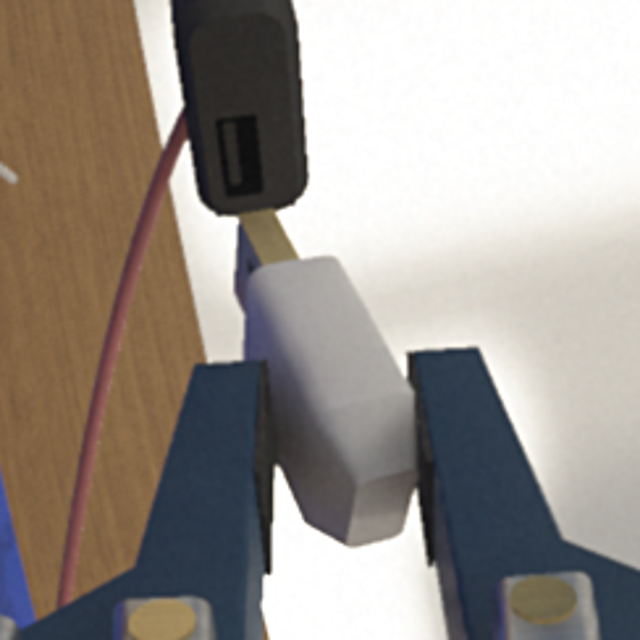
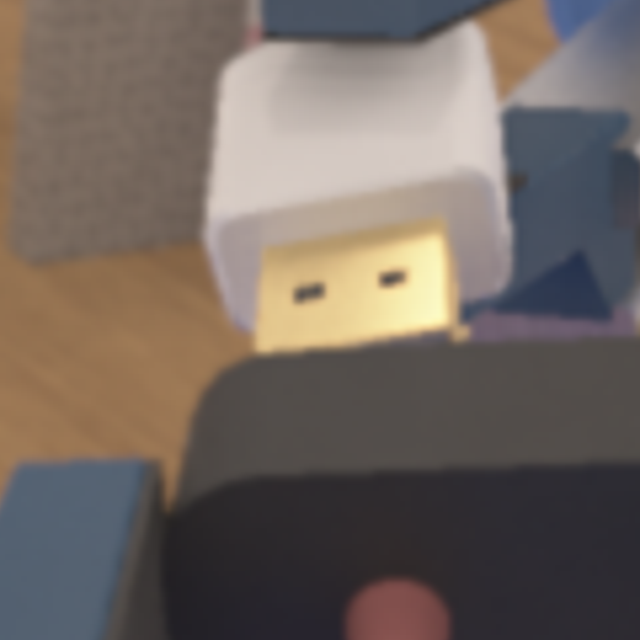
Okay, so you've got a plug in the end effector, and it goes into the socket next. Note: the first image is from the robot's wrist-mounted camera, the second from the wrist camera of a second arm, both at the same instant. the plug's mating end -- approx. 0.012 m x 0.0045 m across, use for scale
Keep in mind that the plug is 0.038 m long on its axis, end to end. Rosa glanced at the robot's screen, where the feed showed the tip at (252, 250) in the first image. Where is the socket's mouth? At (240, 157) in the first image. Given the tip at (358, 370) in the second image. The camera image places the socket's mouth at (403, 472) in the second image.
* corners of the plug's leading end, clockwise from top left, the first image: (236, 213), (275, 206), (268, 284), (232, 291)
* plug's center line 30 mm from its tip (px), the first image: (348, 445)
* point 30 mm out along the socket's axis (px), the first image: (268, 333)
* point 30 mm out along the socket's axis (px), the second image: (412, 262)
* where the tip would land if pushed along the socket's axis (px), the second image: (349, 477)
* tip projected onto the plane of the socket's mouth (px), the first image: (241, 176)
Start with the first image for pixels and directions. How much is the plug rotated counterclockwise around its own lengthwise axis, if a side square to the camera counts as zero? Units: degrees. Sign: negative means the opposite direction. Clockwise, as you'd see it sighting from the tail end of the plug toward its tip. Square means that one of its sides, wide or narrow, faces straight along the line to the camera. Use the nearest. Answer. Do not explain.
-22
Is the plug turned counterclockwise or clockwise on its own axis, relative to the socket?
clockwise
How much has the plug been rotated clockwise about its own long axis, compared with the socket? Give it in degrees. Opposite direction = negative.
9
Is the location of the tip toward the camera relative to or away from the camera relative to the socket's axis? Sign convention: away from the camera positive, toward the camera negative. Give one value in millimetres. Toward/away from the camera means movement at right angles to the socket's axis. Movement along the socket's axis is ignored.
3.0
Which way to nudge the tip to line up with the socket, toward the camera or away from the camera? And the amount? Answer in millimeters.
toward, 3.0 mm
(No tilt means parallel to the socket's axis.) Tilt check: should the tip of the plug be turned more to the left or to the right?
right
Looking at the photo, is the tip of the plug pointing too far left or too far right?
It's pointing too far left.
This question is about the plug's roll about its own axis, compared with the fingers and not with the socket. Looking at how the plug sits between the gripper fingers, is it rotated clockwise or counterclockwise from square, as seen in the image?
Clockwise
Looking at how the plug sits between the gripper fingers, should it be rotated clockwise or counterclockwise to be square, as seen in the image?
Counterclockwise
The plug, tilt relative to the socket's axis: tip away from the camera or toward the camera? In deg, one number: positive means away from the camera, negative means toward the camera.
-1
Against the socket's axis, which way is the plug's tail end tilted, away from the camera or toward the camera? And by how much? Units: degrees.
away, 1°
